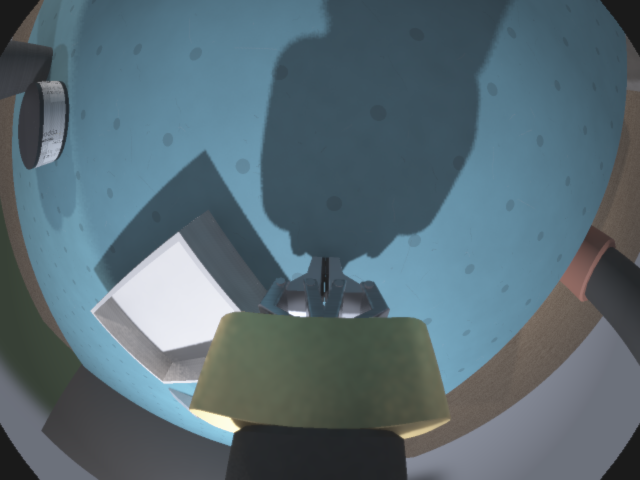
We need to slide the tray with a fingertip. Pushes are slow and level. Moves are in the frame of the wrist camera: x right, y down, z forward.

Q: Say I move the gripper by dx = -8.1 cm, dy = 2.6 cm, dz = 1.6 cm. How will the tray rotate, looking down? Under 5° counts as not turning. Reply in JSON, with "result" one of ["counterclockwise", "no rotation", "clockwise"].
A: {"result": "no rotation"}
